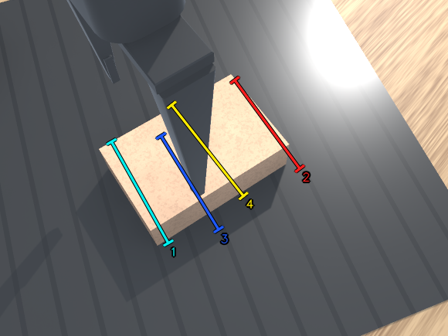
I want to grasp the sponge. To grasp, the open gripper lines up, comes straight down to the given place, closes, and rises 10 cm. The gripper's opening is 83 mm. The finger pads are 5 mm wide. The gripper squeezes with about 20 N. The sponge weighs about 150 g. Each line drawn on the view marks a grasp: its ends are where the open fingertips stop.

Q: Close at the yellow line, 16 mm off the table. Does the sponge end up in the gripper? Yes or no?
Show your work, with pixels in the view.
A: Open fingertips: [171, 104] and [243, 196]
Way in: clear.
The fingers overlap it by 12 mm from their tips.
Width at the pads: 65 mm
Once gripped, the pads press on it head-on.
Weight: about 150 g
Center of mass: [195, 156], 9 mm horizontally from the middle of where it's gripped
The pads can hold that.
Answer: Yes
